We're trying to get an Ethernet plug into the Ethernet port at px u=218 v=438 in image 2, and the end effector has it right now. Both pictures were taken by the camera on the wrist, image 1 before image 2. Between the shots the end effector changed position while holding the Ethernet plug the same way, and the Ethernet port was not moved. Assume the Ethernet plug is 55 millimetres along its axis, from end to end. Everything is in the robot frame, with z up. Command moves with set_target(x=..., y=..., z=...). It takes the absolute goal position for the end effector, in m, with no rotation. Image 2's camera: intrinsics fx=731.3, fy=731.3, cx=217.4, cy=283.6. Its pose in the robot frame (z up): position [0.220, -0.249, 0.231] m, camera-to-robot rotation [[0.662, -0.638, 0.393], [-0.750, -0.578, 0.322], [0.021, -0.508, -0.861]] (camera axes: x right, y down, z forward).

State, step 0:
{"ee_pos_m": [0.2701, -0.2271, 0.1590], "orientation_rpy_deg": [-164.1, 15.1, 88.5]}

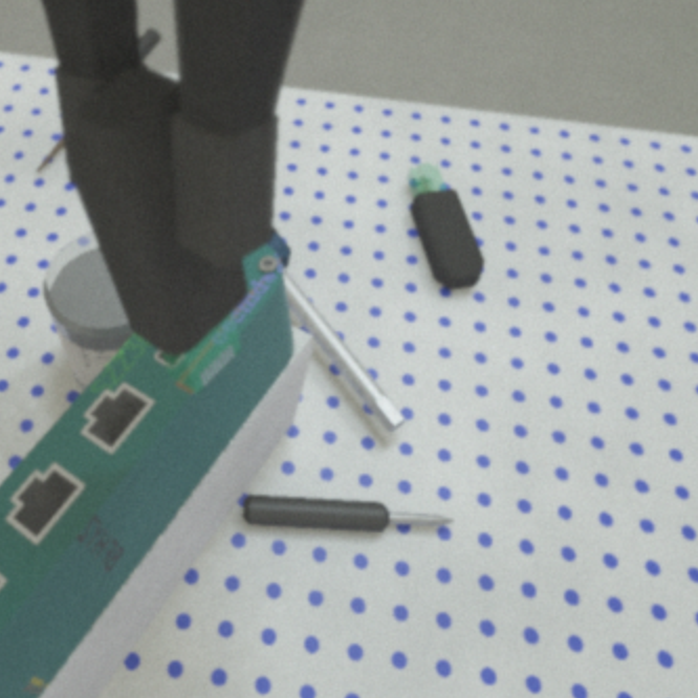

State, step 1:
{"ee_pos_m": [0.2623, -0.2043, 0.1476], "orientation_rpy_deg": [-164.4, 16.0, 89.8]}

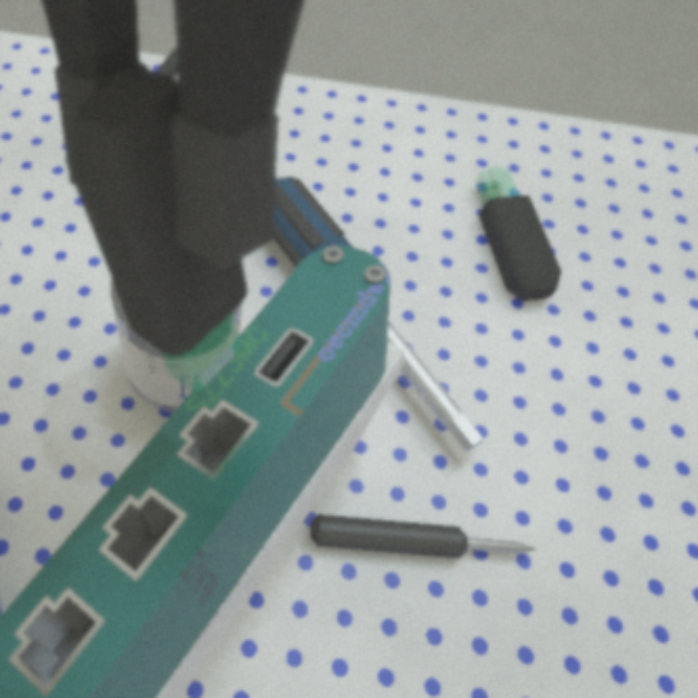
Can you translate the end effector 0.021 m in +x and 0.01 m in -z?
set_target(x=0.2833, y=-0.2043, z=0.1376)
